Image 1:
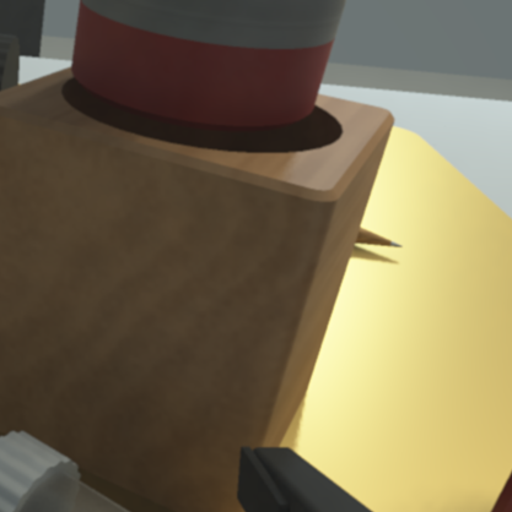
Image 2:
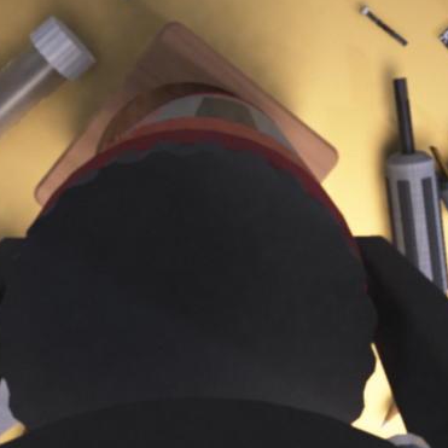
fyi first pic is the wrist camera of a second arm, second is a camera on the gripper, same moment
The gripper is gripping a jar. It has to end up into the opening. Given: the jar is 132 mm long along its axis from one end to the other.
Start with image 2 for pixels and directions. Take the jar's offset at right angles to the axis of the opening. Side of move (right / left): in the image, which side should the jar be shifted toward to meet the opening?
Left
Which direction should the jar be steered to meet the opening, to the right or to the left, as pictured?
It should be steered to the left.
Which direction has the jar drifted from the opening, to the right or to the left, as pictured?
It has drifted to the right.
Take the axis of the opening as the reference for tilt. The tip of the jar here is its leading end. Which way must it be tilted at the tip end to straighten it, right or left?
left
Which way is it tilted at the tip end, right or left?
right
